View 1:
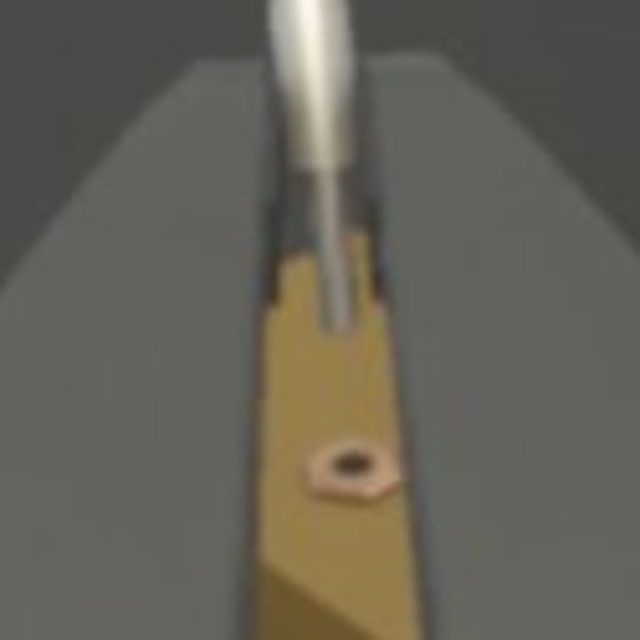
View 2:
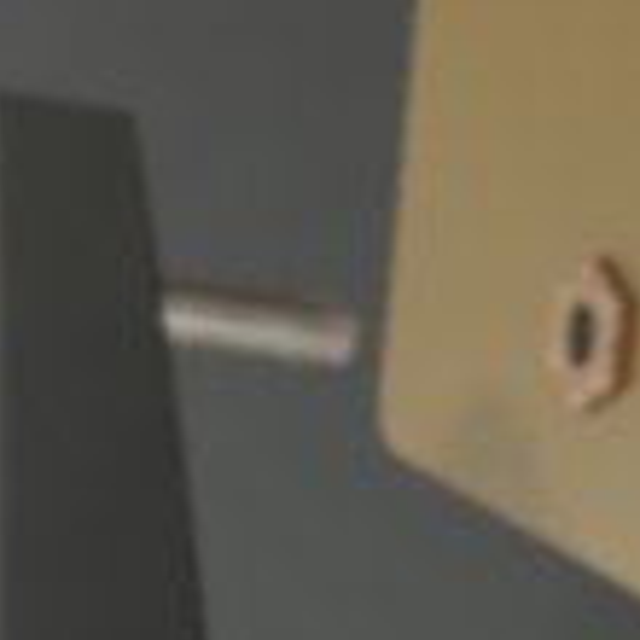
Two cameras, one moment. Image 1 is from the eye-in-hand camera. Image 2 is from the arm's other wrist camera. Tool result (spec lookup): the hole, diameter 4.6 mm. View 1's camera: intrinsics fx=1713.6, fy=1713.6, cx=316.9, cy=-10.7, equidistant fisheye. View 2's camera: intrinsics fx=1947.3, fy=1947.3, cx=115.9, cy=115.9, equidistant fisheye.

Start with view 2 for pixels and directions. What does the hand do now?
Swing the held component's back end 5 degrees toward the bottom of the picture and 10 degrees to the near side, pivoting on its tip. Move the held component 0.6 mm toward the top of the picture. Then push it straight in.
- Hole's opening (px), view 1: [353, 464]
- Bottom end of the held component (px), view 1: [342, 332]
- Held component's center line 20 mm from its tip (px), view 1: [322, 138]
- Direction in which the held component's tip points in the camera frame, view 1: [0.10, 0.98, 0.18]
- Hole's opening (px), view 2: [581, 334]
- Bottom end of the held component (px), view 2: [355, 334]
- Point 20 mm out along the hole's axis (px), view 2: [309, 323]
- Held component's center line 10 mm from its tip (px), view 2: [206, 313]
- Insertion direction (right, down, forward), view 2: [0.97, 0.08, 0.24]
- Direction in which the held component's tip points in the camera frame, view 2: [0.99, 0.15, 0.07]
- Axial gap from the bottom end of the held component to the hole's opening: 16.6 mm
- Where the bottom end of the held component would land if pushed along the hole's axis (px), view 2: [578, 343]
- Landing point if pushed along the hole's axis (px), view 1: [346, 465]
